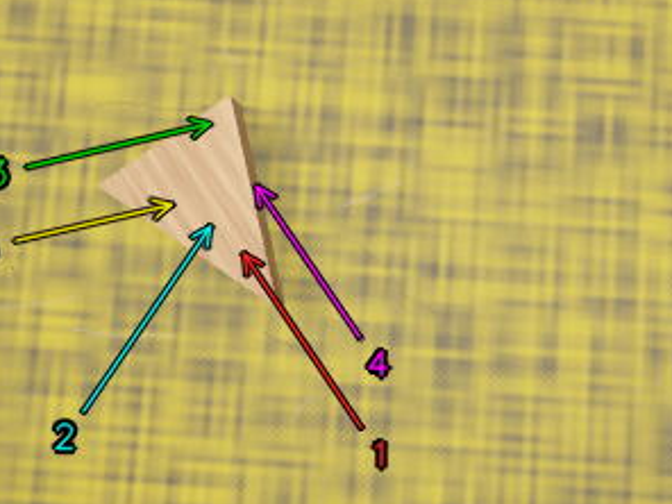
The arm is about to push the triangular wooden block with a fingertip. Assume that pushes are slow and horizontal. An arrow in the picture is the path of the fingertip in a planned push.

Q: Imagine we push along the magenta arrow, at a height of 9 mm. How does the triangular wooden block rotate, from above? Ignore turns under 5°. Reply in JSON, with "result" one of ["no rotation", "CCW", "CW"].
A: {"result": "no rotation"}
